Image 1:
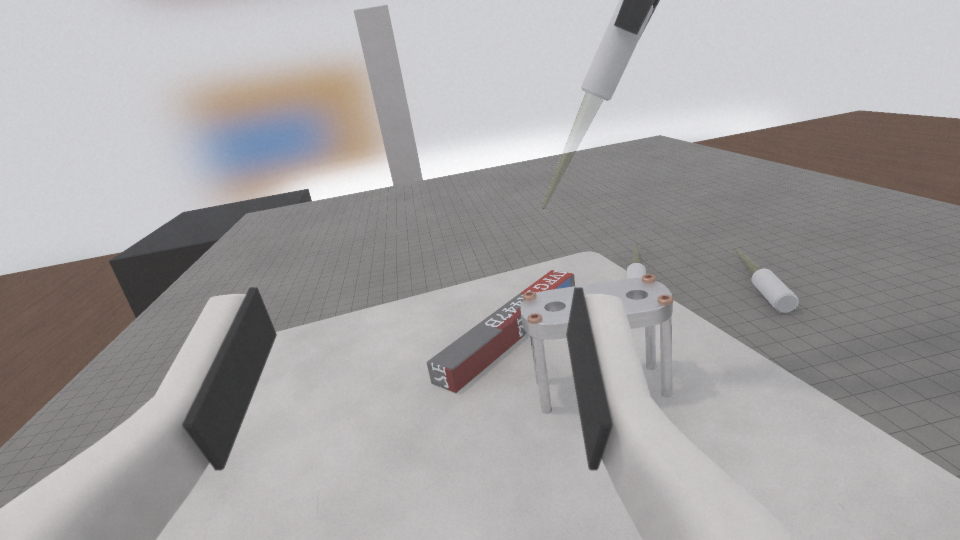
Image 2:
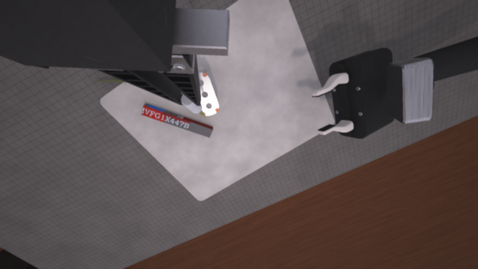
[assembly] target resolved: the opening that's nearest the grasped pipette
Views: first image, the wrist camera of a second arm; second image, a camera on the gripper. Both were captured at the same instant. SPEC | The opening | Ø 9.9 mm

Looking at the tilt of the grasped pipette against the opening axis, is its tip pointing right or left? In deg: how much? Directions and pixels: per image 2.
11.2° right

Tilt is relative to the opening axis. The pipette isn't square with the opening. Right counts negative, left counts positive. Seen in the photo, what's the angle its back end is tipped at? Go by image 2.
11.2°

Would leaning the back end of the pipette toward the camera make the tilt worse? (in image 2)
Yes

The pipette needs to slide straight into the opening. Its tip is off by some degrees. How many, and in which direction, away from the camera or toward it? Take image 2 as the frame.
28.2 degrees, away from the camera.

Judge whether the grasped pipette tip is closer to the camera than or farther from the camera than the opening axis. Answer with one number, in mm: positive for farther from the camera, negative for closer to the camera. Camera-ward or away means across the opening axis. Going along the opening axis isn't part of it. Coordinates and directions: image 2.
2

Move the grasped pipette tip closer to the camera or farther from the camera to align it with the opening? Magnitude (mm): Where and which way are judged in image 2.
2 mm closer
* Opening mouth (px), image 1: [554, 306]
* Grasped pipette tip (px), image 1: [543, 208]
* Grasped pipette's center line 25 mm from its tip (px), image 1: [568, 154]
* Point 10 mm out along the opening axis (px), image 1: [552, 286]
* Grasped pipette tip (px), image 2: [205, 116]
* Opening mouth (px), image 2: [209, 105]
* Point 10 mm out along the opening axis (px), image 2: [208, 107]
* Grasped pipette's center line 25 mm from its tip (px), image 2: [201, 112]
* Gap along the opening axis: 46 mm
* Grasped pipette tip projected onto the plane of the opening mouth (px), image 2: [206, 106]
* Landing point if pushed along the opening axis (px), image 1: [553, 302]
